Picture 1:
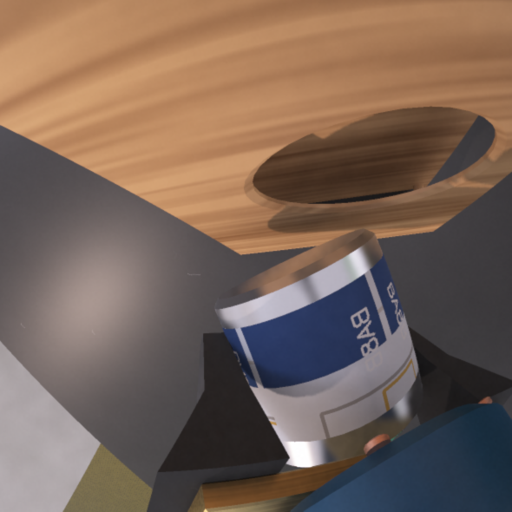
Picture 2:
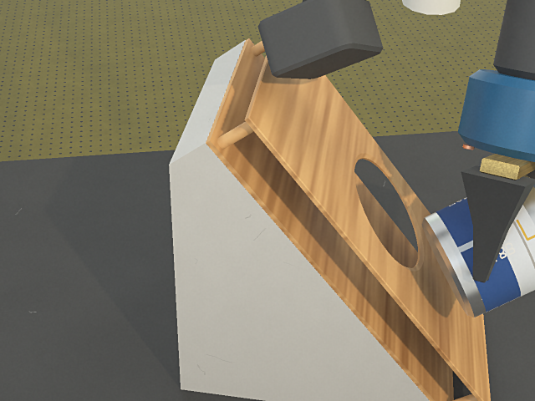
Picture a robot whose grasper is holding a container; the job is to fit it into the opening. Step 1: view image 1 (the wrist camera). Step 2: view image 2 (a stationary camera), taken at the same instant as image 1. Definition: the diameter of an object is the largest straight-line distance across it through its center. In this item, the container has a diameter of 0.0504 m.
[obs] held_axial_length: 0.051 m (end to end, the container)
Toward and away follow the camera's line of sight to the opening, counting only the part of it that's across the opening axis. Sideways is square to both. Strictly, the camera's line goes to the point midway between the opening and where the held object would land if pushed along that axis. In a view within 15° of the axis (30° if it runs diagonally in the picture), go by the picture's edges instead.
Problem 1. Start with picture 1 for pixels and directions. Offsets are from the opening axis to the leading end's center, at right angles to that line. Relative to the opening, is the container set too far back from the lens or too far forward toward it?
Too far back from the lens, 24.6 mm.
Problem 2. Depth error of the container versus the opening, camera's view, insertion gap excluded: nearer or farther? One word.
farther
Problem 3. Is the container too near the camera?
No
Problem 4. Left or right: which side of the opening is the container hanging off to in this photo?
left
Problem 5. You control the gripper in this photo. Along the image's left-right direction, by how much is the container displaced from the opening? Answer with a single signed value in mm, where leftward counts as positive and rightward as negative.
+25.2 mm
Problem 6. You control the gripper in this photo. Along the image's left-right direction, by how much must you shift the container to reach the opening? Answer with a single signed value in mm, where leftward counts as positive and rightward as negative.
-25.2 mm
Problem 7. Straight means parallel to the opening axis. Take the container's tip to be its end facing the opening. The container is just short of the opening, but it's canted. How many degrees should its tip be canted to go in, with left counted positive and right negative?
-18°
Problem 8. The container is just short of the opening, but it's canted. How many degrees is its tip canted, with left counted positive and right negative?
+18°
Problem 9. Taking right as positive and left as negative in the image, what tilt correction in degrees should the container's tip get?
18°
